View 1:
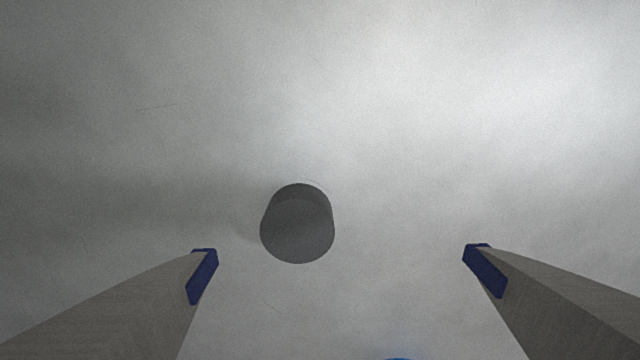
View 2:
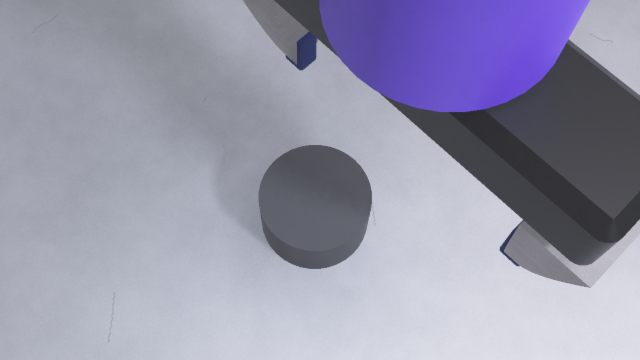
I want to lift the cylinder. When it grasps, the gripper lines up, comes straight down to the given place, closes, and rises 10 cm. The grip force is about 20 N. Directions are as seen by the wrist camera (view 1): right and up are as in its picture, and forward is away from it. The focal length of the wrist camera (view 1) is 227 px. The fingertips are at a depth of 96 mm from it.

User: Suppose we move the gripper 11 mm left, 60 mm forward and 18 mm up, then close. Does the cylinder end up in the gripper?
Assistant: No

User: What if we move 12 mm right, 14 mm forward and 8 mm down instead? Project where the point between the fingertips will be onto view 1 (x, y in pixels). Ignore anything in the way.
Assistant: [363, 260]

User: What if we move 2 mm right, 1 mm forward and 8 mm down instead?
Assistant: [346, 273]

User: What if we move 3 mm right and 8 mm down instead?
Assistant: [349, 273]

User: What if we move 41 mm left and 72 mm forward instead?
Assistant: [276, 222]

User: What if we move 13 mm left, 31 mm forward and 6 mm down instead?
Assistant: [312, 246]

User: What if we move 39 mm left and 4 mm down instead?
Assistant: [248, 264]

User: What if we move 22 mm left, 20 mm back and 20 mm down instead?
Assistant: [280, 334]
